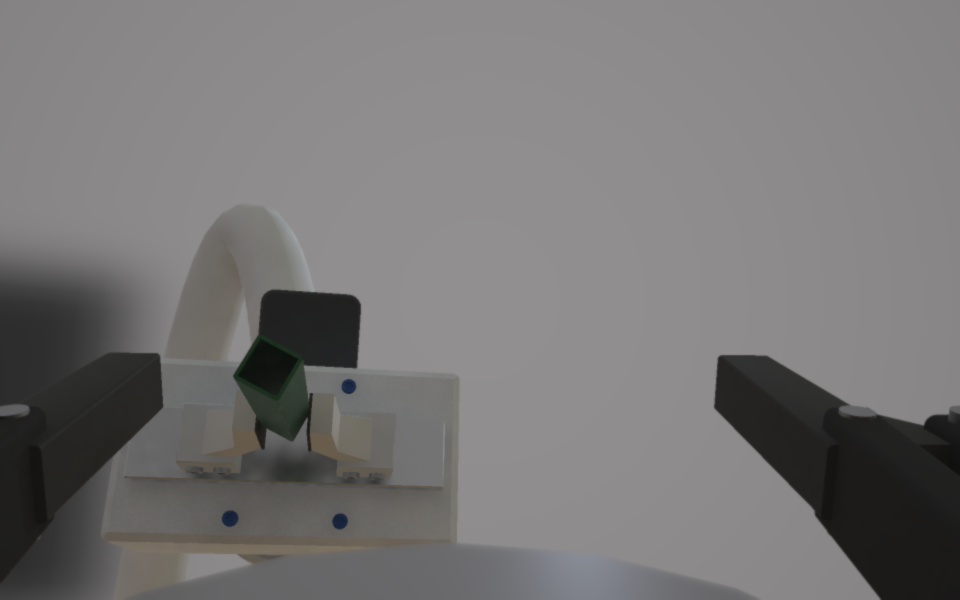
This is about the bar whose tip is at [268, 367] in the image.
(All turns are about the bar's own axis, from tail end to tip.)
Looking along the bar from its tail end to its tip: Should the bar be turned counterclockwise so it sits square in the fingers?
no
